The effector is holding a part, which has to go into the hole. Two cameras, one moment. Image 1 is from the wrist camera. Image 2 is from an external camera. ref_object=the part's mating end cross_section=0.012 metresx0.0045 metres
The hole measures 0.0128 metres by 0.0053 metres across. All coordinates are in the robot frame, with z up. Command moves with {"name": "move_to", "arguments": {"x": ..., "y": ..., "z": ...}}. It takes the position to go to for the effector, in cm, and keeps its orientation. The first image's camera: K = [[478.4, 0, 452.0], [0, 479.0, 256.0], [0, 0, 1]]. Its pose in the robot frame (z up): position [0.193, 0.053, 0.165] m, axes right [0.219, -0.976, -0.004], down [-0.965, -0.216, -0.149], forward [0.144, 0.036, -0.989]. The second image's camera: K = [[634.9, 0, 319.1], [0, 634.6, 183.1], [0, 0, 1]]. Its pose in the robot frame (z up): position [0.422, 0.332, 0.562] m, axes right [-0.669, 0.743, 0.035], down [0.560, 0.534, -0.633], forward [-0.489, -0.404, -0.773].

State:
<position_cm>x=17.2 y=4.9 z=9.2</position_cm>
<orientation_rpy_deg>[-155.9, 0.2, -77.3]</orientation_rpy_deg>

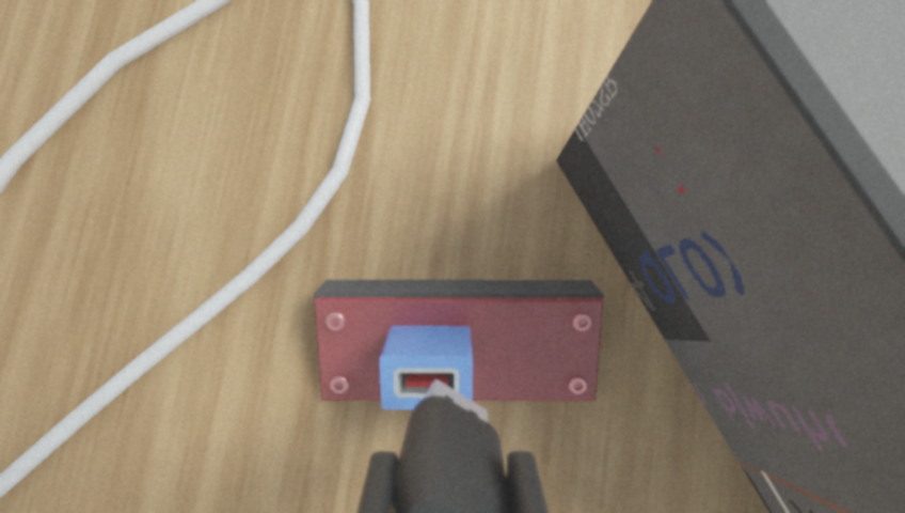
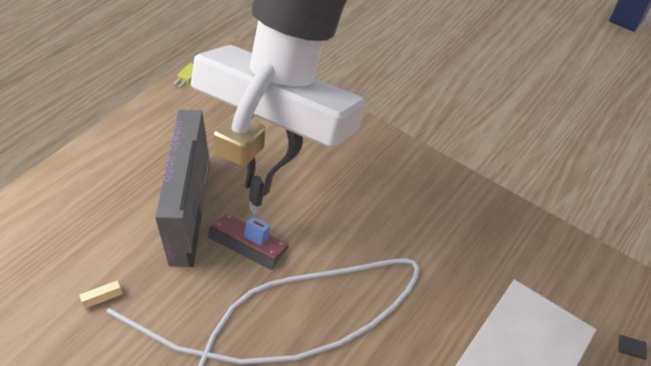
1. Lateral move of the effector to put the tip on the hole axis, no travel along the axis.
{"name": "move_to", "arguments": {"x": 16.8, "y": 5.5, "z": 9.1}}
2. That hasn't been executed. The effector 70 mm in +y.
{"name": "move_to", "arguments": {"x": 17.2, "y": 11.9, "z": 9.2}}
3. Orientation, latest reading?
[-155.9, 0.2, -77.3]
